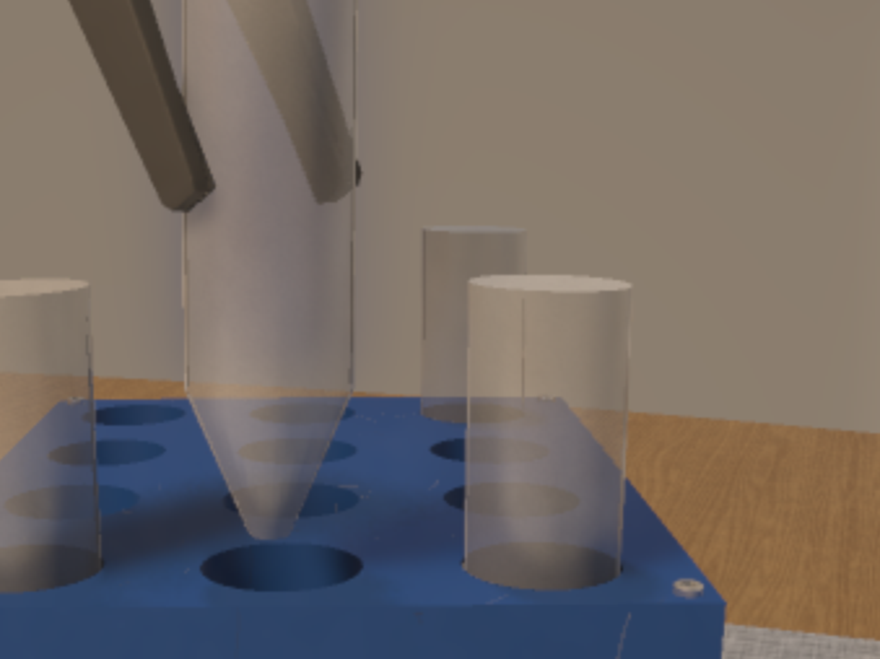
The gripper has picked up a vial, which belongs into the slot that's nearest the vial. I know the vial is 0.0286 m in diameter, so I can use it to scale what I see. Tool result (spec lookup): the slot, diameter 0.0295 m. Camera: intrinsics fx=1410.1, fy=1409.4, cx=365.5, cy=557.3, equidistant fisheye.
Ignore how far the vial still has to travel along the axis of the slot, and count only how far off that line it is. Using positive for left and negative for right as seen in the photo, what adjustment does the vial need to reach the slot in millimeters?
-1.9 mm
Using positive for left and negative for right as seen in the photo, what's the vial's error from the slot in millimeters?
+1.9 mm
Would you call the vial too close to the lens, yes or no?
Yes
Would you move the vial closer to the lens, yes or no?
No
